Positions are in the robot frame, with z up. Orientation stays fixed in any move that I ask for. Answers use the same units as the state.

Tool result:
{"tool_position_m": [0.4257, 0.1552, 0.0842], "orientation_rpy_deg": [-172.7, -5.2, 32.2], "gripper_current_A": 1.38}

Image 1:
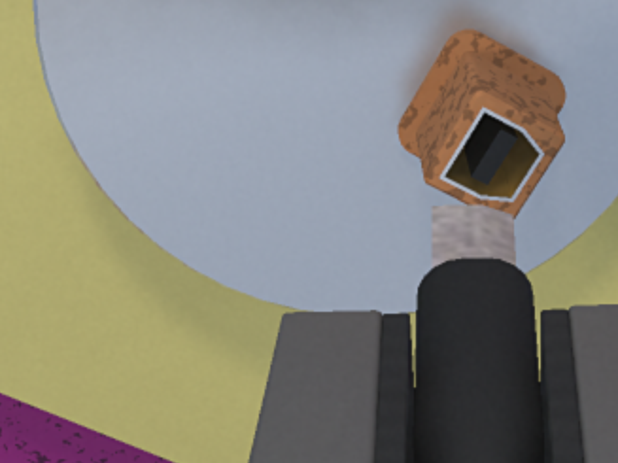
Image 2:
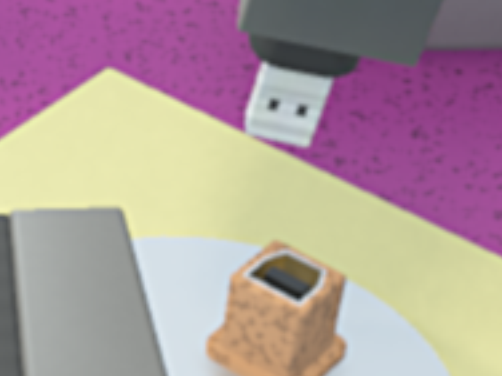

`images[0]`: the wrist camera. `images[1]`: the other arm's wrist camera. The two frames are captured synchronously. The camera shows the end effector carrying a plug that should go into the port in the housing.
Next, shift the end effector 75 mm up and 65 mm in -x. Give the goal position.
[0.3607, 0.1552, 0.1592]
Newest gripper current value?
1.38 A
